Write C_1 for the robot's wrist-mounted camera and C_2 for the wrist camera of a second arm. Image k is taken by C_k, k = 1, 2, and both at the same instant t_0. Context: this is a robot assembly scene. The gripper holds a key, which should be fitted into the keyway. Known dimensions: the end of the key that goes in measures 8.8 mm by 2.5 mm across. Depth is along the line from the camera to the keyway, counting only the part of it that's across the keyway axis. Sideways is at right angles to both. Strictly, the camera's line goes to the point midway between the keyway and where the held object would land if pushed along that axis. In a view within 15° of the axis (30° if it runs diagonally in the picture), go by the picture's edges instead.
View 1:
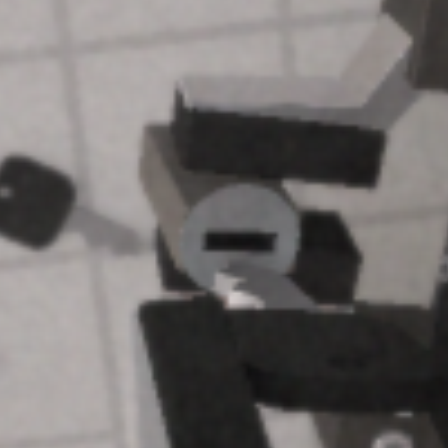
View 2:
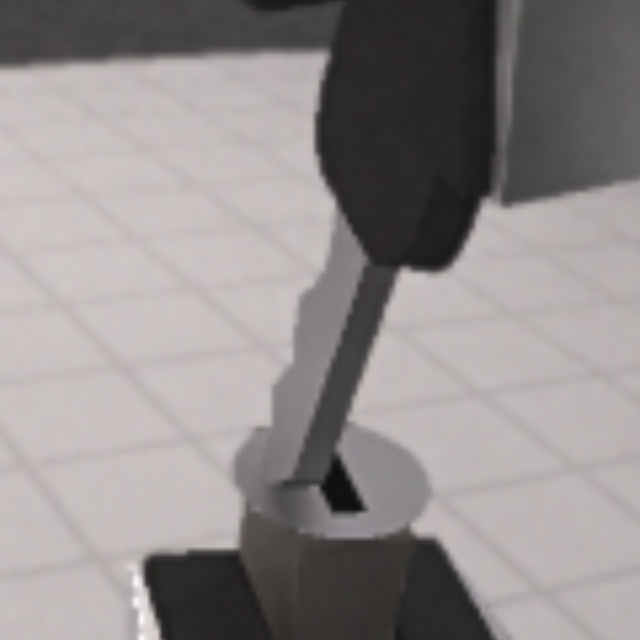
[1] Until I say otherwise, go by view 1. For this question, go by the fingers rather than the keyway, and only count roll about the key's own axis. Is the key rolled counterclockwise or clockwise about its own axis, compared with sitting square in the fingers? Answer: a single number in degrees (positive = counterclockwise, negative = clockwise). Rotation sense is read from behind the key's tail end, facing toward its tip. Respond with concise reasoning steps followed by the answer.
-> Across its tip, its midline runs from [234, 281] to [237, 262]
Square in the fingers, that would run from [236, 281] to [236, 262]
So it's rolled about 8° clockwise
Answer: -8
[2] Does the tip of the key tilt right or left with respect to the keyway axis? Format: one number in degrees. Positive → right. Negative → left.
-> -7
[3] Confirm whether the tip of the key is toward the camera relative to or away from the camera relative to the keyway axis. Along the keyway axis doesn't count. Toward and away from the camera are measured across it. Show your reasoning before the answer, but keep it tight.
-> View 1: tip at [236, 272], keyway at [240, 241]
View 2: tip at [281, 475], keyway at [332, 476]
Let g be the gap along the axis, d the offset away from view 1's camera, and s the offset to the right in view 1
s ≈ -2.2 mm
In view 1 it looks 3.1 mm out along the axis: 0.46 g + 0.89 d + 0.01 s = 3.1
In view 2 it looks -0.5 mm out along the axis: 0.82 g - 0.47 d - 0.33 s = -0.5
Solving: g = 0.4 mm, d = 3.3 mm
Answer: away
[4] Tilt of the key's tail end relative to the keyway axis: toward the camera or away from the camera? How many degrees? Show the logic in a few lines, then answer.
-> If it were straight, the key would be seen about 28° from end-on
It's seen about 22° from end-on
Its tail end leans 28 - 22 = 6° toward the camera, so its tip points away from the camera
Answer: toward, 6°
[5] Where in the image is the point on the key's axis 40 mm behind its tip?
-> [348, 385]
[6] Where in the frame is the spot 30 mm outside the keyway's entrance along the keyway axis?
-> [304, 359]
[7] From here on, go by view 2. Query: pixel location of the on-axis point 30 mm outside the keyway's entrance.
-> [388, 95]
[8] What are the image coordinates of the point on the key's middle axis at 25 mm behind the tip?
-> [384, 169]
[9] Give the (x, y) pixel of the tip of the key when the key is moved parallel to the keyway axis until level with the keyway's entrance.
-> [280, 480]
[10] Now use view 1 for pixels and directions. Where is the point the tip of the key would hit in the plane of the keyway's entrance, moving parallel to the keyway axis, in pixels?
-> [235, 270]
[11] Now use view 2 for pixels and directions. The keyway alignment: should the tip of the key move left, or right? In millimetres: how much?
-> right, 3.7 mm
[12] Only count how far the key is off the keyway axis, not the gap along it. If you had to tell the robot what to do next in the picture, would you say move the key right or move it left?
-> I'd say move it right.
